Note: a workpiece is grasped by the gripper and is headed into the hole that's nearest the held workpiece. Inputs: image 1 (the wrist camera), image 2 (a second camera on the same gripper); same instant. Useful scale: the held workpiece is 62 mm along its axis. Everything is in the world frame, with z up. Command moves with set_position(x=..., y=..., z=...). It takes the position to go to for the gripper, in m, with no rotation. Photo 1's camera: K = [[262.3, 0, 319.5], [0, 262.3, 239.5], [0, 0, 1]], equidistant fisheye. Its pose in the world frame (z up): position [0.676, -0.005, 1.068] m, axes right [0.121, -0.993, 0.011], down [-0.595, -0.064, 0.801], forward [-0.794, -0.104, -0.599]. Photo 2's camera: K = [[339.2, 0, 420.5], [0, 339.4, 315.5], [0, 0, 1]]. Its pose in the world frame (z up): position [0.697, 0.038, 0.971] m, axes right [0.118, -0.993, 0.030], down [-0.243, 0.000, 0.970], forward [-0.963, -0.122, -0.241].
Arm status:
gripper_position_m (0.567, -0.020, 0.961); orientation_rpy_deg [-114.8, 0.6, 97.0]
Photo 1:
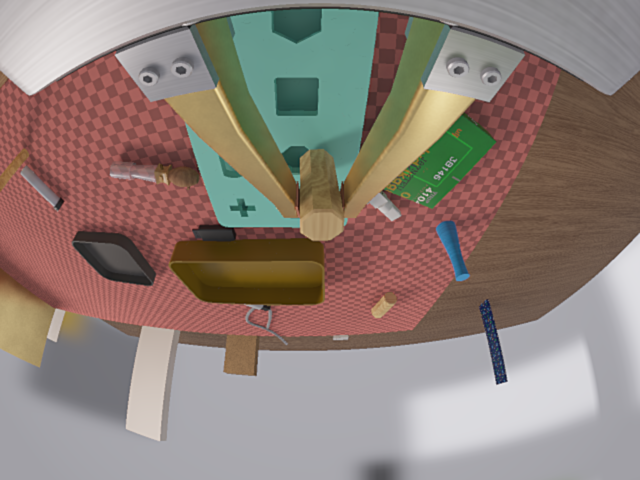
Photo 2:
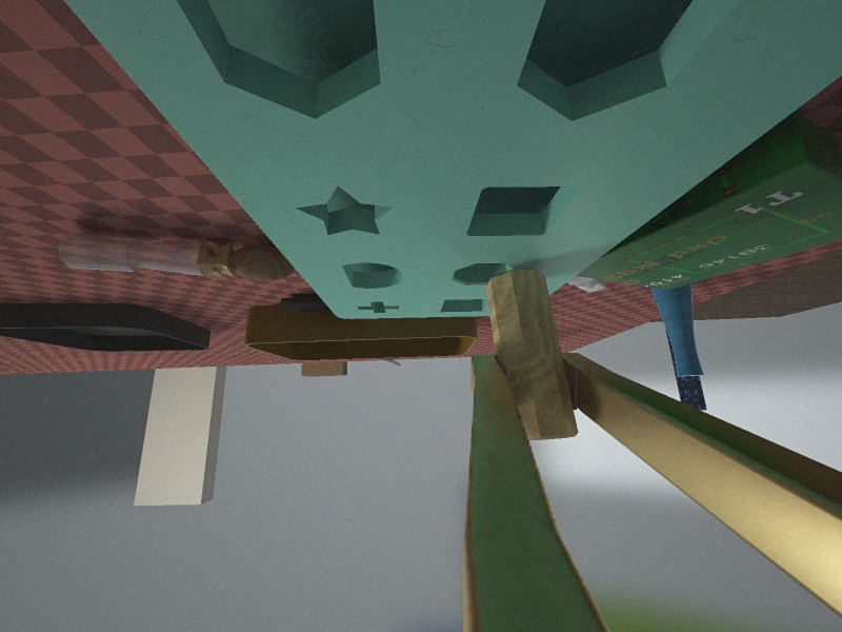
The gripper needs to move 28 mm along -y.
set_position(x=0.567, y=-0.048, z=0.961)
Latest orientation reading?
[-114.8, 0.6, 97.0]
